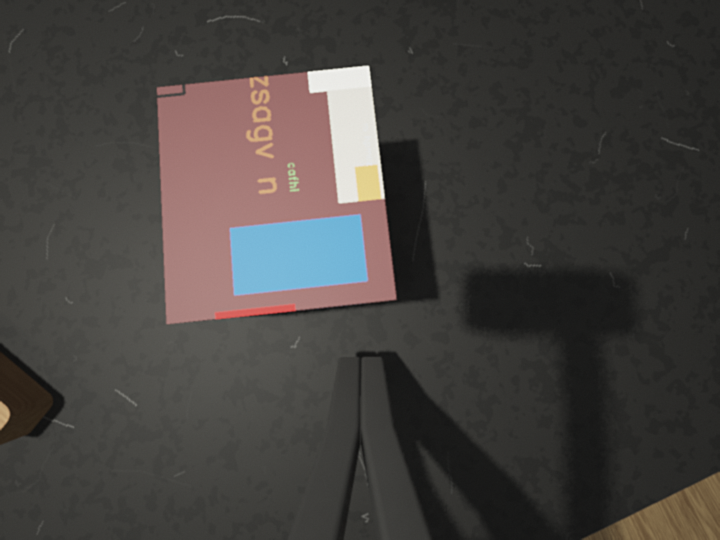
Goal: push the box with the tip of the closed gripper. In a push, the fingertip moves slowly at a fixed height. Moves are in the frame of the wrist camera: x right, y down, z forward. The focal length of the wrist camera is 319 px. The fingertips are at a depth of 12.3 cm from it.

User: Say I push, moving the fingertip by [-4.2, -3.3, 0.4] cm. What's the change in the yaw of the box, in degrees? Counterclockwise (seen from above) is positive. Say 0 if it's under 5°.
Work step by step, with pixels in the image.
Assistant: The push goes from [360, 367] to [254, 280].
In the image, it goes mostly left.
The center of mass is at [291, 214]. Projected to the push's height, it's at [298, 223].
The push's line passes below the center of mass.
Pushing left, below the center of mass, turns it clockwise.
Answer: -24

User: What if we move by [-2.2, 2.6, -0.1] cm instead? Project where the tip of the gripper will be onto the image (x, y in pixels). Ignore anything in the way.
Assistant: [302, 435]

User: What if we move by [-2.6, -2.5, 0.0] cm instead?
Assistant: [294, 303]

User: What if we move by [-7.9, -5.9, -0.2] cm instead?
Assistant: [151, 211]
